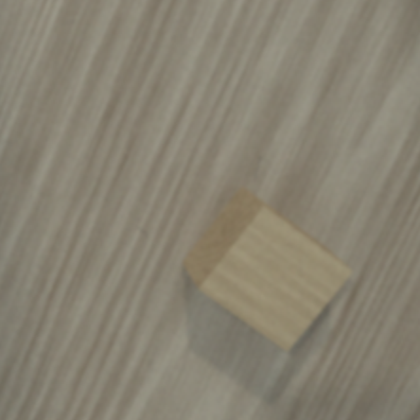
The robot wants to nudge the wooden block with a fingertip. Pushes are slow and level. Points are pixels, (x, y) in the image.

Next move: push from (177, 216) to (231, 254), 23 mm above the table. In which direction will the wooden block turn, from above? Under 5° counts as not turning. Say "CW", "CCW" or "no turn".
no turn
